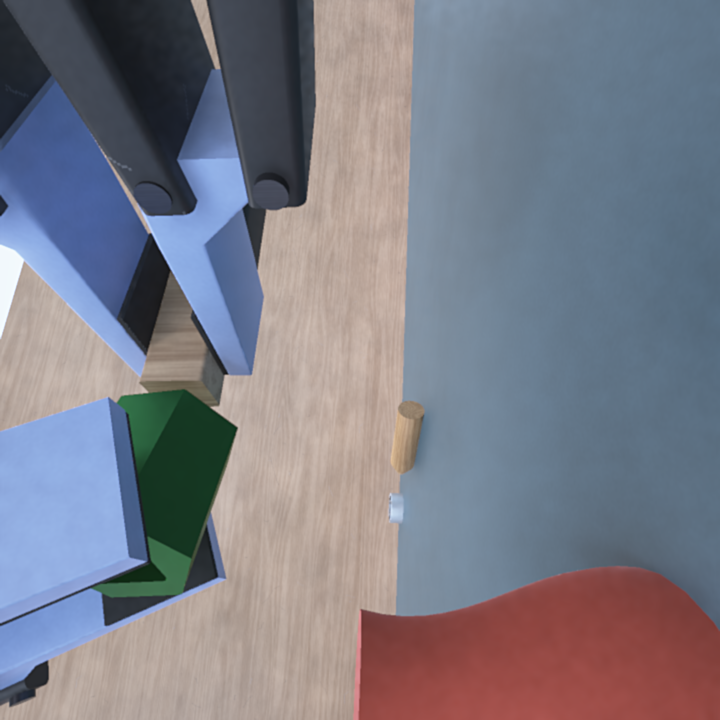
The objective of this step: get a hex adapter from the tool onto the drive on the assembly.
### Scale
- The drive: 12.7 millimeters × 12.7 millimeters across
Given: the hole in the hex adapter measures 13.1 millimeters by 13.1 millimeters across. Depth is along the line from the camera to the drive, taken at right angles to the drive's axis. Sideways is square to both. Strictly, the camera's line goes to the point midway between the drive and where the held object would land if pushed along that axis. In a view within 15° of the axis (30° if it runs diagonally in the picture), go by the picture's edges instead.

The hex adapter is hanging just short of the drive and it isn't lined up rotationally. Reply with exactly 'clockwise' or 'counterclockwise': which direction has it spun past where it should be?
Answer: counterclockwise
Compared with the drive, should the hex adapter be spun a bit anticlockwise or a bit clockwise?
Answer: clockwise
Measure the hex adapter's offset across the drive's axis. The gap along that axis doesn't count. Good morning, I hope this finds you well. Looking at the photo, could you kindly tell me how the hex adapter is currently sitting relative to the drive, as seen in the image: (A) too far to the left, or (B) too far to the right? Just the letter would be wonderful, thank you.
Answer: B
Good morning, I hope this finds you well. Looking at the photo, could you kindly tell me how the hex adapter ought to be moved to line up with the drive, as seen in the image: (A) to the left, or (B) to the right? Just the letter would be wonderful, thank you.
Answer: A
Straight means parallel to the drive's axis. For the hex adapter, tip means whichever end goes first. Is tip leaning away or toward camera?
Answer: away
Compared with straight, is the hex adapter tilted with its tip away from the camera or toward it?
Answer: It's tilted with its tip away from the camera.
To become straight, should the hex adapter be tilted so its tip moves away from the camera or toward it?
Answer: It should be tilted so its tip moves toward the camera.
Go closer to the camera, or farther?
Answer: Closer.
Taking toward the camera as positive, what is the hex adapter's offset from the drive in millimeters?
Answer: -3 mm
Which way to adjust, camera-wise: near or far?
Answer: Near.
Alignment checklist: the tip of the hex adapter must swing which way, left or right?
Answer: left
